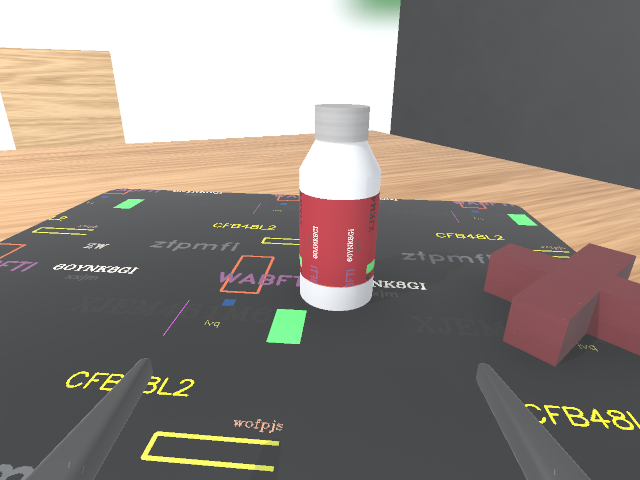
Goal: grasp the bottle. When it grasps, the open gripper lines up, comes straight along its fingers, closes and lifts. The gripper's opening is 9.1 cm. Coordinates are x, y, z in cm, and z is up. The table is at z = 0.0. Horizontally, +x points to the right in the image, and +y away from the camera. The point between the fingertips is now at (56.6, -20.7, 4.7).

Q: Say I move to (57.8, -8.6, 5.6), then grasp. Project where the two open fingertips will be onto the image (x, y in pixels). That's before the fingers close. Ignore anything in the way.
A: (255, 205) and (420, 208)

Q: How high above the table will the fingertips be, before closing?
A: 5.6 cm

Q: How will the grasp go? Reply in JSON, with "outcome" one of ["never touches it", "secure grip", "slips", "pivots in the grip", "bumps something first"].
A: {"outcome": "secure grip"}

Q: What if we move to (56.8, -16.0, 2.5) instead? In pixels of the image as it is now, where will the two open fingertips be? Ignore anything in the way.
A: (208, 333) and (430, 336)

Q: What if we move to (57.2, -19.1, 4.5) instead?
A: (190, 338) and (474, 343)

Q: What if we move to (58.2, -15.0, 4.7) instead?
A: (244, 272) and (465, 276)

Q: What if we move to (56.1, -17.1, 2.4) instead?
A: (183, 350) and (419, 354)

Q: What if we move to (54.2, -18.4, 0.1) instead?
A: (127, 423) and (369, 427)

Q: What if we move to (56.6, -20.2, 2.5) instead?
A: (168, 413) and (459, 417)

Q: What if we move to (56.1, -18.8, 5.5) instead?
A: (153, 306) and (440, 311)

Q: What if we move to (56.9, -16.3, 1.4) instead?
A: (210, 359) and (431, 362)
